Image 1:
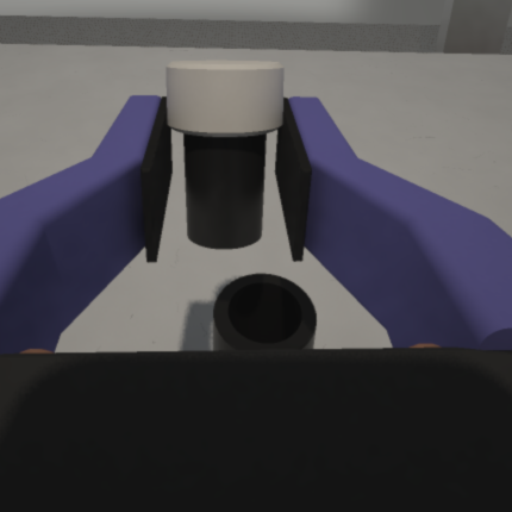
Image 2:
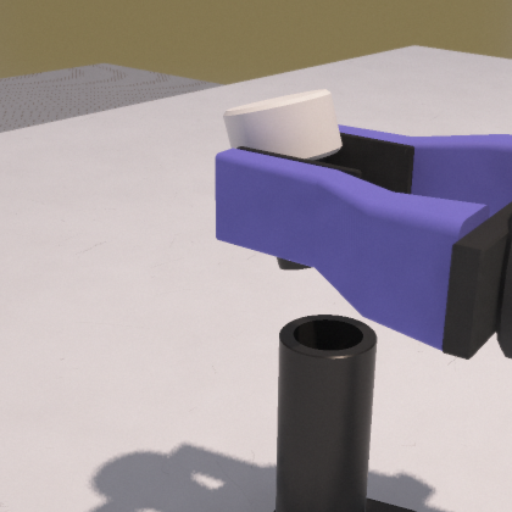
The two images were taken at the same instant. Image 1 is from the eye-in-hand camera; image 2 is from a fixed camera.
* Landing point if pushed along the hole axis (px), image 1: (223, 313)
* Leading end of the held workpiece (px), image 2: (313, 259)
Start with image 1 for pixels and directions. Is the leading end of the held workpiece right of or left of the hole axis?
Left
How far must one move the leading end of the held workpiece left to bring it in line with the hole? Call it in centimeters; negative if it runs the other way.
-1.07
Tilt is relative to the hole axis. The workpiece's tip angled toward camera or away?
toward
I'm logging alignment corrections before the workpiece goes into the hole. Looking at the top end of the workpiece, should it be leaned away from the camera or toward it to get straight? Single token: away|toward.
toward
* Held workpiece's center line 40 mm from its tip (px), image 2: (276, 100)
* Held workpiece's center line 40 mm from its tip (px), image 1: (225, 63)
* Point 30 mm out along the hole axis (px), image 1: (271, 216)
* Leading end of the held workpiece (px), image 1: (224, 233)
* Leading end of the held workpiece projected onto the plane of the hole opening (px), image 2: (310, 350)
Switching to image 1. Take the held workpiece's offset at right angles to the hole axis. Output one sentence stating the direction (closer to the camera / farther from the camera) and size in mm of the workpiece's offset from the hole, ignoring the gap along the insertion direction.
The workpiece is 1.6 mm closer to the camera.
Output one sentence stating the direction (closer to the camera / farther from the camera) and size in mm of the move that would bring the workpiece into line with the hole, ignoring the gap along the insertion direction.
Move it 1.6 mm farther from the camera.
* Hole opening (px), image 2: (328, 334)
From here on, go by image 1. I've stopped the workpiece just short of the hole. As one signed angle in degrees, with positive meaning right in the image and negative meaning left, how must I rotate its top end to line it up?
2°
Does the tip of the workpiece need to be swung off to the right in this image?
No.
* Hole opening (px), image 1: (264, 310)
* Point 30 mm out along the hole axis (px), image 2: (333, 231)
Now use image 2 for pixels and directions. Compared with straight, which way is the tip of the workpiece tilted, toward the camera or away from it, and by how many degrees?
Toward the camera, 8°
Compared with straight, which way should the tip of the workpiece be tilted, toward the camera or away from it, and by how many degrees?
Away from the camera, 8°
